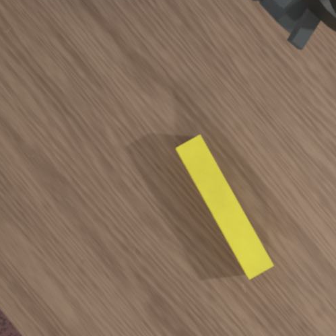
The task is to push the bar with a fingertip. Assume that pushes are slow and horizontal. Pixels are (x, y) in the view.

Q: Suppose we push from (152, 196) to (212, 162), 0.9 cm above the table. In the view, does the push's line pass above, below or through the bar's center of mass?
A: Above it

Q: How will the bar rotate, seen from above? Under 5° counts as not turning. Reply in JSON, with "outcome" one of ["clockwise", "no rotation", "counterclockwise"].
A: {"outcome": "clockwise"}
